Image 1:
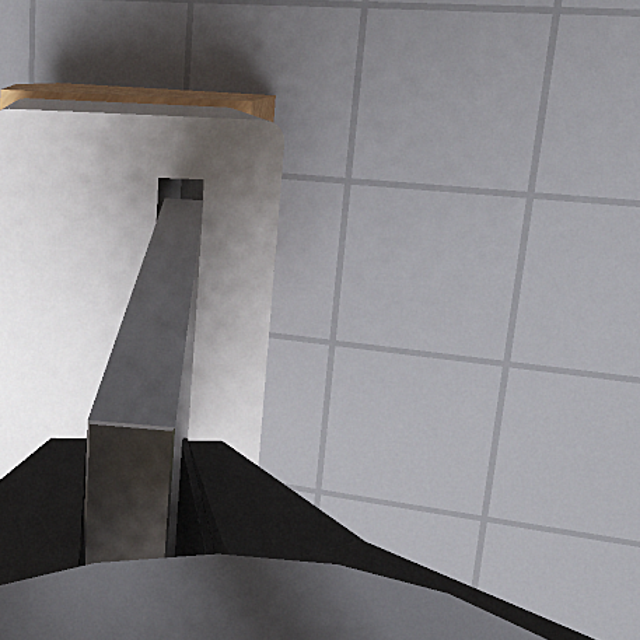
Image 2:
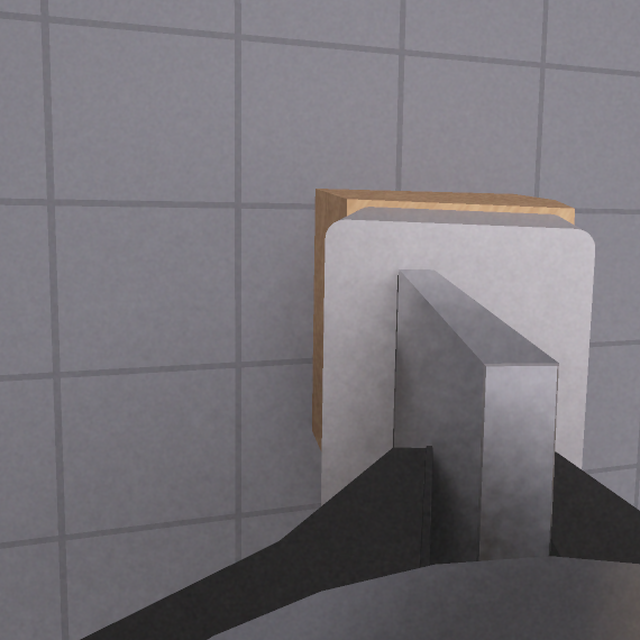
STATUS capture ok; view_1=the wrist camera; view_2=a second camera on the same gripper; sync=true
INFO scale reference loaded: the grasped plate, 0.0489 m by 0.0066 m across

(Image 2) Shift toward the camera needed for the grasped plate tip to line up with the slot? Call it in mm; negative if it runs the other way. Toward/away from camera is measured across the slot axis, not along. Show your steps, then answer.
Image 2: tip at (412, 396), slot at (414, 403)
Image 1: tip at (176, 333), slot at (173, 316)
Let g be the gap along the axis, d the offset away from image 2's camera, and s the offset to the right in image 2
s ≈ -0.6 mm
In image 2 it looks -1.1 mm out along the axis: 0.32 g + 0.95 d + 0.01 s = -1.1
In image 1 it looks 3.0 mm out along the axis: 0.32 g - 0.82 d - 0.47 s = 3.0
Solving: g = 3.0 mm, d = -2.2 mm
Final answer: -2.2
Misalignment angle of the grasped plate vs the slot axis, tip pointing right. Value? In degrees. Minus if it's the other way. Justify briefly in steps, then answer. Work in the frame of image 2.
Tip at (412, 396)
50 mm back along its center line: (453, 498)
If it were straight, that would be at (388, 518)
The difference has a component of 60.5 px right
At about 7.88 px/mm, that's 60.5 / 7.88 = 7.7 mm
Its back end leans asin(7.7 / 50) = 9° that way, so its tip points left
Final answer: -9
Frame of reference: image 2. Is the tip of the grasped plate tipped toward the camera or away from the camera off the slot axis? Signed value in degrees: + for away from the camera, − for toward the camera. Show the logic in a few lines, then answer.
Tip at (412, 396)
50 mm back along its center line: (453, 498)
If it were straight, that would be at (388, 518)
The difference has a component of 27.6 px toward the camera
At about 7.5 px/mm, that's 27.6 / 7.5 = 3.7 mm
Its back end leans asin(3.7 / 50) = 4° that way, so its tip points away from the camera
Final answer: 4
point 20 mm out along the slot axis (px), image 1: (187, 355)
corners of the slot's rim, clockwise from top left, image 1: (158, 177), (204, 179), (187, 445), (145, 444)
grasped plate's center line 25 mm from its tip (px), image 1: (166, 394)
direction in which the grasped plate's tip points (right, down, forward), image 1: [0.08, -0.25, 0.96]
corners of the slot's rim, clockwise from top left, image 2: (397, 275), (439, 276), (430, 526), (390, 525)
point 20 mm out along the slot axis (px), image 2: (407, 440)
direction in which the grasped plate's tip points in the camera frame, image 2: [-0.21, -0.09, 0.97]
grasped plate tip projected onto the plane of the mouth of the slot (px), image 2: (413, 392)
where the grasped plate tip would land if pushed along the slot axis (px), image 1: (174, 328)
